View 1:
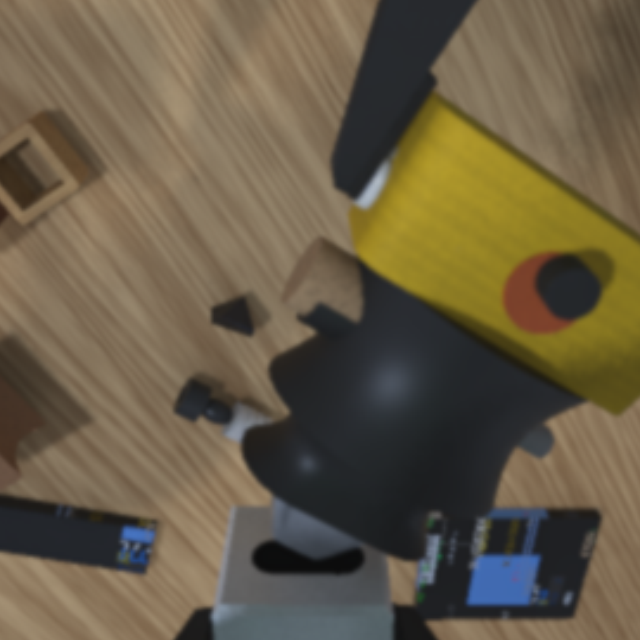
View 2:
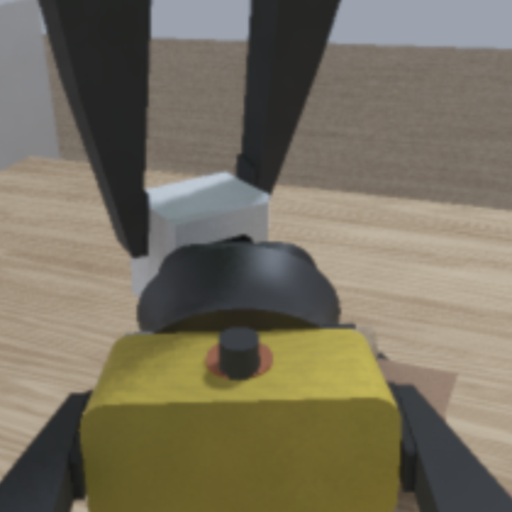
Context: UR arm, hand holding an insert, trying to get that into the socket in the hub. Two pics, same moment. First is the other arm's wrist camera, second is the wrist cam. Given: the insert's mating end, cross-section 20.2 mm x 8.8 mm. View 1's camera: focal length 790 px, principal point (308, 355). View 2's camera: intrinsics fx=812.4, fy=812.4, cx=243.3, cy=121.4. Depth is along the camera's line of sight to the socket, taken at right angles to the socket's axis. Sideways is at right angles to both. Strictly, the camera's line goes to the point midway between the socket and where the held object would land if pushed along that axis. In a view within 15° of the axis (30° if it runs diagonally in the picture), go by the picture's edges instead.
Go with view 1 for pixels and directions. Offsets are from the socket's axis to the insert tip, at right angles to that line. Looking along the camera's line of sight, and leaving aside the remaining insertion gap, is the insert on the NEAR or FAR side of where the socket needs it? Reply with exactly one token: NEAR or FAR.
NEAR
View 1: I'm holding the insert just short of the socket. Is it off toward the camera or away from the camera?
It's off toward the camera.
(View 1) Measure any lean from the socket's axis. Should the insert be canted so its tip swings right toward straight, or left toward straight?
Right
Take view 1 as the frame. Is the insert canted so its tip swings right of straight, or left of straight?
Left
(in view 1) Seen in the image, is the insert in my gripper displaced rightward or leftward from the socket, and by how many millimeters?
Leftward, 1.9 mm
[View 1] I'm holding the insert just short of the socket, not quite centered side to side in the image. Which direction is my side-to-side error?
Leftward.
